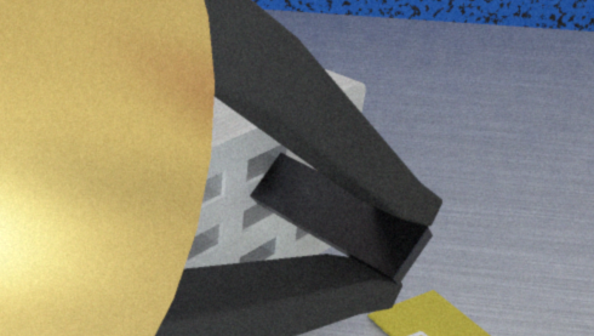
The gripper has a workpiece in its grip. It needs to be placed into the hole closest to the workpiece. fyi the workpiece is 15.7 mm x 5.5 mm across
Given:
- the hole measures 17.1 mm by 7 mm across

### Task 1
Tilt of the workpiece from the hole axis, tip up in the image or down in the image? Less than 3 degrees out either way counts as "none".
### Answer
none
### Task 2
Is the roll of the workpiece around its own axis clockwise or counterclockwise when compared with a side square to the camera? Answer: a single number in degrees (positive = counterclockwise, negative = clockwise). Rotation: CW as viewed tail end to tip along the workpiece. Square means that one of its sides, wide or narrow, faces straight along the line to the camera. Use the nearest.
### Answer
-12
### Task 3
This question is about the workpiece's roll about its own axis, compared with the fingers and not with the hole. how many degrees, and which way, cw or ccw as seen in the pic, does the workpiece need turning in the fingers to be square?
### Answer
19° ccw
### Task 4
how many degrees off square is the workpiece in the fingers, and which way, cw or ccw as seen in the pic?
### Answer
19° cw
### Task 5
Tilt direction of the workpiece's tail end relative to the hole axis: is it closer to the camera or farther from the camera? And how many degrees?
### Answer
Closer, 1 degree
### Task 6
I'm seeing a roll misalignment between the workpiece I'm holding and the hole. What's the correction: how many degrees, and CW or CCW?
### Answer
41° CW
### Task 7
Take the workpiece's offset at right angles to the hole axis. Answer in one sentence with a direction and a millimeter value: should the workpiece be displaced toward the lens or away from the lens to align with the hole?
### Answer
It should be displaced 3.1 mm toward the lens.
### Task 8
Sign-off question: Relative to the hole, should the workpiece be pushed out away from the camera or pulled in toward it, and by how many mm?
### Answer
In toward the camera, 3.1 mm
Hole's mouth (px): [268, 162]
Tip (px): [268, 177]
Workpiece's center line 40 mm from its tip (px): [381, 239]
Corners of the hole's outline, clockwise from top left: [249, 161], [289, 142], [286, 163], [247, 182]
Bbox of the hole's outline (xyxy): [247, 142, 289, 182]
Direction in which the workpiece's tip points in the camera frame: [-0.66, -0.43, 0.61]
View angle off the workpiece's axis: 57 degrees
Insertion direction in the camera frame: [-0.68, -0.42, 0.60]
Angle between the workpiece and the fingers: 90 degrees
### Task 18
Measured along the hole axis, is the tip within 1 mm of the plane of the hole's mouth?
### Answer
Yes
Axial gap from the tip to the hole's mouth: 0.3 mm
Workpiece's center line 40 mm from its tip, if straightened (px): [383, 238]
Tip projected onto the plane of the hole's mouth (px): [267, 177]
